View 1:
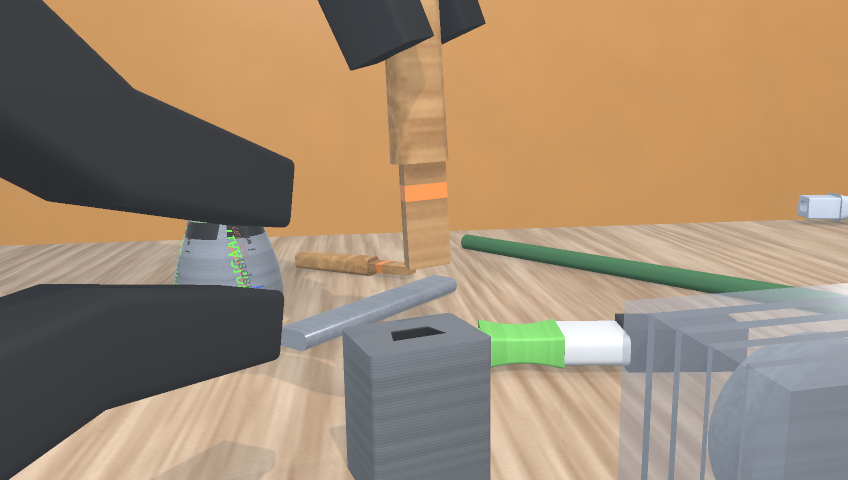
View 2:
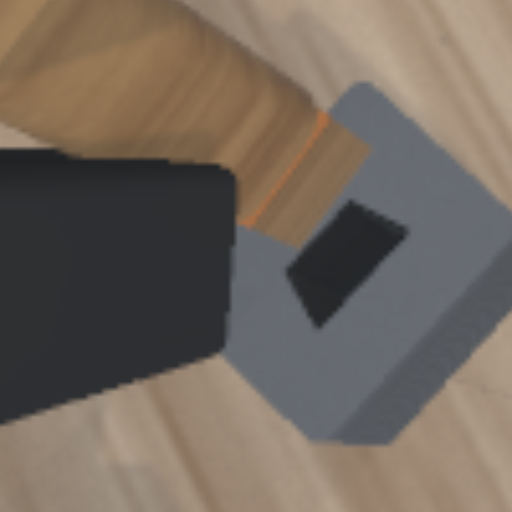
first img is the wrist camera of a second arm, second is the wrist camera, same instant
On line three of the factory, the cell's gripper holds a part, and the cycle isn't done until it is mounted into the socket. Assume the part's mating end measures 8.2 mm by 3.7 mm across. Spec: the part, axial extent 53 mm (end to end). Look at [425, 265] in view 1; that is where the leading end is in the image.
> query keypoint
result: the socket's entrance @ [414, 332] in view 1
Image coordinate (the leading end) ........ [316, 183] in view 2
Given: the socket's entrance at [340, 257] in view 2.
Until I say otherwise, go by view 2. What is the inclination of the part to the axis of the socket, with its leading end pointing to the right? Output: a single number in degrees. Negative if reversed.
3
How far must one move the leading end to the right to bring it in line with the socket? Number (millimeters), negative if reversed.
-0.4
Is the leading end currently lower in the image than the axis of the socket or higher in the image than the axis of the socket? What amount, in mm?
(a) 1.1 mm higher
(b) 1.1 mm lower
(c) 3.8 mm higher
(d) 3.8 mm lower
c
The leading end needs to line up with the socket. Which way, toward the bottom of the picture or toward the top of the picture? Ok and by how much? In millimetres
down, 3.8 mm
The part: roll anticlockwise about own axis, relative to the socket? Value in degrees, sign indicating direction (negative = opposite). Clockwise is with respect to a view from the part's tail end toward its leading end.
7
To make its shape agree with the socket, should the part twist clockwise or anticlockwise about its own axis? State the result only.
clockwise
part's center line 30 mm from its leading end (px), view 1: [415, 88]
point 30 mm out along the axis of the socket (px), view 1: [411, 156]
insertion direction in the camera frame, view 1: [0.02, 0.98, 0.18]
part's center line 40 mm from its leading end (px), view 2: [91, 54]
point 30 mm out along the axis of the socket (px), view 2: [234, 202]
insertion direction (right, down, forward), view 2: [0.05, 0.24, 0.97]
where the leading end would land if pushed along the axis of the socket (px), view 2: [348, 205]
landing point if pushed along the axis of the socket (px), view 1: [426, 326]
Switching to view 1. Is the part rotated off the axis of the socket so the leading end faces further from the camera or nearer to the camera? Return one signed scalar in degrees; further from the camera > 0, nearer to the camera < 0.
-1
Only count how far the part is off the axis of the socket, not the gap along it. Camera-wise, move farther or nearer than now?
Nearer
